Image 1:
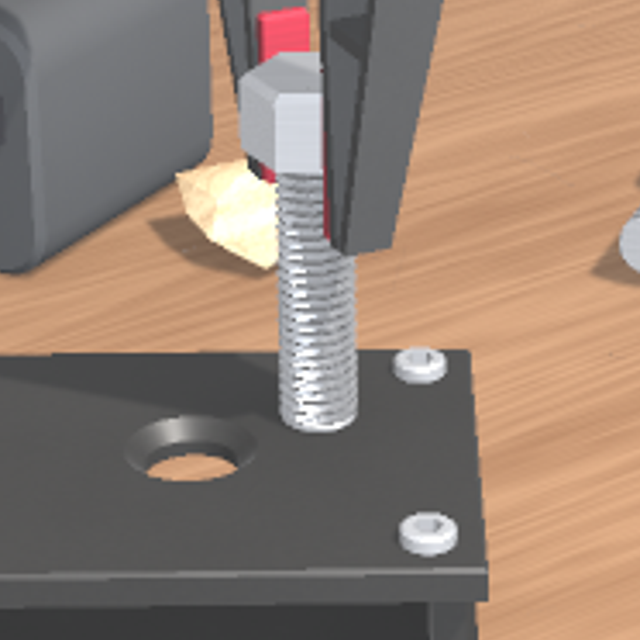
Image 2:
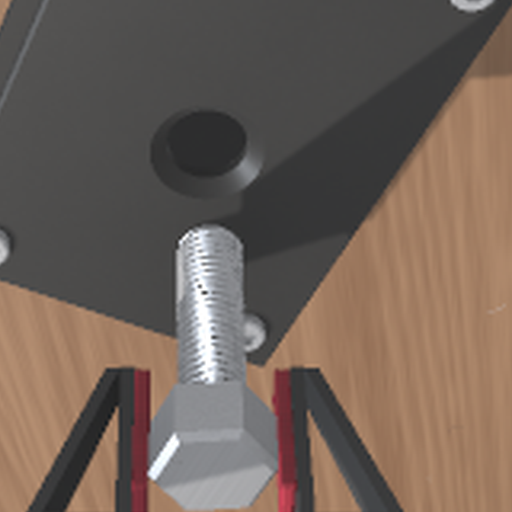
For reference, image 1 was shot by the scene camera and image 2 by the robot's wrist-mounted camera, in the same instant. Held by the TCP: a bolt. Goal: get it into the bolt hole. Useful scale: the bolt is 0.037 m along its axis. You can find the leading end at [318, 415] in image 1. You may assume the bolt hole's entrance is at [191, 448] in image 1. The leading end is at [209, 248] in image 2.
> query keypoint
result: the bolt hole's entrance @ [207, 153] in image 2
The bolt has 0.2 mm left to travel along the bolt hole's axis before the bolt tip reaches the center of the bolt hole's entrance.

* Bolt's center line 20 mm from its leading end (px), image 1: [315, 235]
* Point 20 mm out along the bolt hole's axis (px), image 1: [183, 265]
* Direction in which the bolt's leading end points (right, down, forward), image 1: [0.00, 0.90, 0.43]
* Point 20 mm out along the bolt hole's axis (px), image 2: [209, 266]
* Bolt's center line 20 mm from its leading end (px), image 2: [211, 362]
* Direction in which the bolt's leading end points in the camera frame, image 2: [0.00, -0.73, 0.68]
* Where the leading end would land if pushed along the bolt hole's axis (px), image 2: [209, 248]
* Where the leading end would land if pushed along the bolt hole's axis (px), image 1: [318, 416]
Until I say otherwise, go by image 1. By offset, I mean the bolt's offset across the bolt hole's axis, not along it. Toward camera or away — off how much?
5.8 mm away from the camera.
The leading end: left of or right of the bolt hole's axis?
Right
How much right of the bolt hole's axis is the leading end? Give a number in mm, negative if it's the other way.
12.9
